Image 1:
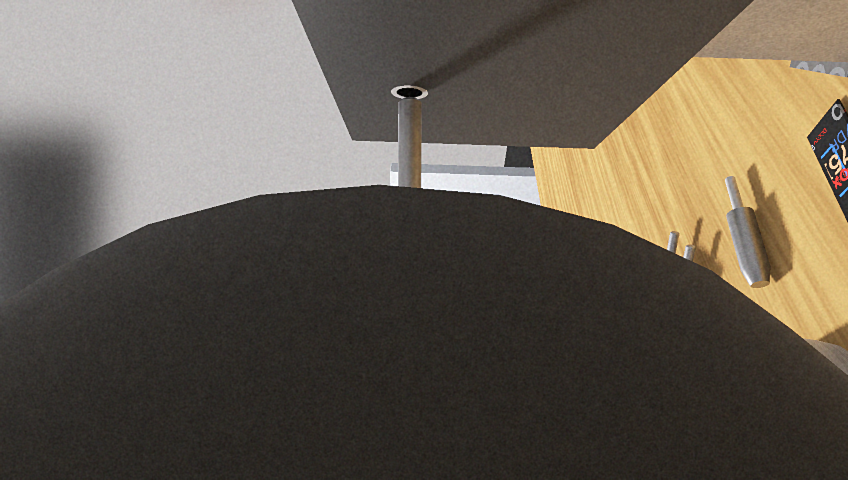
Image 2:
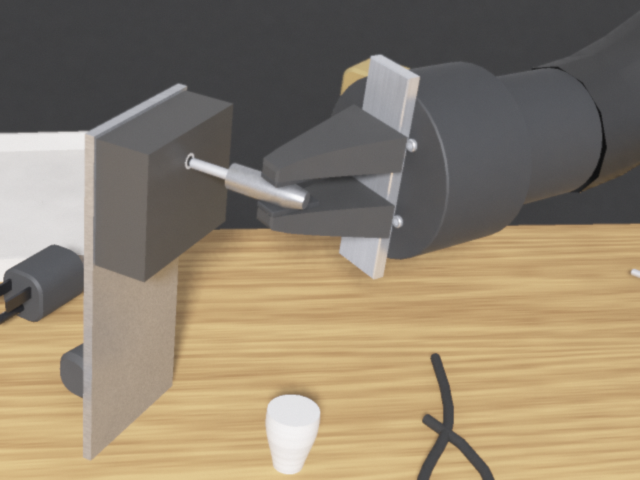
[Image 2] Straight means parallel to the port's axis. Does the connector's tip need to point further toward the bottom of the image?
Yes
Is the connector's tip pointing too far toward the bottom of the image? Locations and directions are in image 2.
No
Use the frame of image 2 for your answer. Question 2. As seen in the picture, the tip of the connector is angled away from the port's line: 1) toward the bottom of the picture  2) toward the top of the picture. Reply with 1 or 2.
2
